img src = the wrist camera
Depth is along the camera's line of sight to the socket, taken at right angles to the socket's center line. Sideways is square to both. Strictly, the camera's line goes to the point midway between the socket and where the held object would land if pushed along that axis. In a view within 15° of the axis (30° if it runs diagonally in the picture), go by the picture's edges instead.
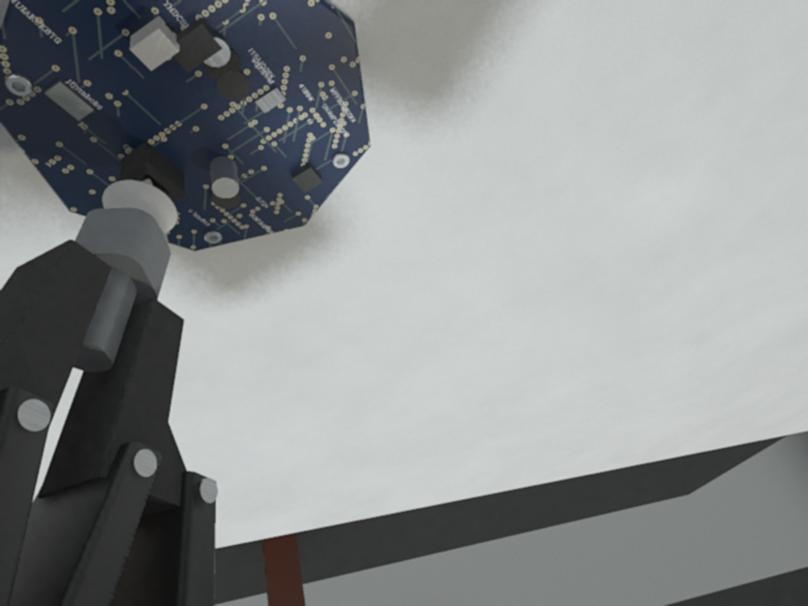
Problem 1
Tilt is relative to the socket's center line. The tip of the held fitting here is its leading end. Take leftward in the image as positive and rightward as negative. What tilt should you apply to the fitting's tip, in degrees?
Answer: 11°
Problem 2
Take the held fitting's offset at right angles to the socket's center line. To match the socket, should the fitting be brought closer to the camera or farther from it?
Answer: Farther
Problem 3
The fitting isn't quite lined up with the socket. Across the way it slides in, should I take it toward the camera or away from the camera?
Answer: away
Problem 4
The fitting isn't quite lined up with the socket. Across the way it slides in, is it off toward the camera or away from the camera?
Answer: toward
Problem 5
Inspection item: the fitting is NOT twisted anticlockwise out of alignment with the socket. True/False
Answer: True
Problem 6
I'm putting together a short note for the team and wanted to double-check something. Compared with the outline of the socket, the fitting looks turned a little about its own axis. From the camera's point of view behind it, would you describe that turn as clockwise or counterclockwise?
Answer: Clockwise
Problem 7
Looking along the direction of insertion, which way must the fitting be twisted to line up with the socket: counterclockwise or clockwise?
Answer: counterclockwise
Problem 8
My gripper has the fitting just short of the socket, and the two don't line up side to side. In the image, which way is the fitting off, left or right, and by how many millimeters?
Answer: Left, 1.1 mm
